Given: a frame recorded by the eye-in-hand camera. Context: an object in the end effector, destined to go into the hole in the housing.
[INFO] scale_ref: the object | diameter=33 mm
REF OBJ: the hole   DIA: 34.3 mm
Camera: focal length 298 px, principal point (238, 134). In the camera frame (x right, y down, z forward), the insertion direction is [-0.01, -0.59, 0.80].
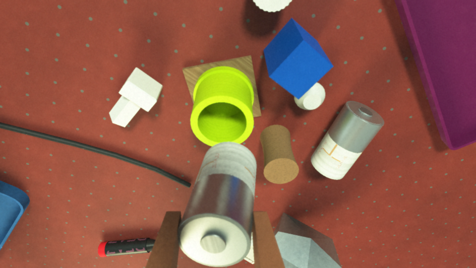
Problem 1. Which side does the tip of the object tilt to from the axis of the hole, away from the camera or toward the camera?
Away

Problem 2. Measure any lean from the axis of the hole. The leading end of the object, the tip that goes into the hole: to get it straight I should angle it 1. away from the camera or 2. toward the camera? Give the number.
2

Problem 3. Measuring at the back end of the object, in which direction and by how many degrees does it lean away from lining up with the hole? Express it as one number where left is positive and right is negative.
+6°

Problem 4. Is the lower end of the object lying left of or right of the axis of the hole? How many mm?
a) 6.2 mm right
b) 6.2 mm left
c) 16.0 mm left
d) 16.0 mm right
a

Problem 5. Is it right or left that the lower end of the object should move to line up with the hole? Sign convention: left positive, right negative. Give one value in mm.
6.2

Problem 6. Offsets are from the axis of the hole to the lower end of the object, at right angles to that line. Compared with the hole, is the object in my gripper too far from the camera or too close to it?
It's too far from the camera.

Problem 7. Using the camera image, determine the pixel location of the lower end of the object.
(229, 164)

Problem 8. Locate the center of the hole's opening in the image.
(222, 123)

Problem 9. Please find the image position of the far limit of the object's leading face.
(228, 185)

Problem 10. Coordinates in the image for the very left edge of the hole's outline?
(197, 122)

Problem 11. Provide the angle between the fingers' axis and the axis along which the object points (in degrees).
12°

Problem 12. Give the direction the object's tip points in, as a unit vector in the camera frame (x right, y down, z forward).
[0.10, -0.47, 0.88]

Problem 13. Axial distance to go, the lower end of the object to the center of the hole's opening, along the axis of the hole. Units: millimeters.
33.9 mm

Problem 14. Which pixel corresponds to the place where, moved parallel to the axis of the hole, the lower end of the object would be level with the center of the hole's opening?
(230, 132)

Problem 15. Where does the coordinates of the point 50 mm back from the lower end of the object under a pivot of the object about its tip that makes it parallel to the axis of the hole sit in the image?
(228, 234)

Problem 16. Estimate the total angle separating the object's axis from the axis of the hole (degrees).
10°

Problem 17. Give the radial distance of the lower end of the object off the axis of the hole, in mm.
9.5 mm
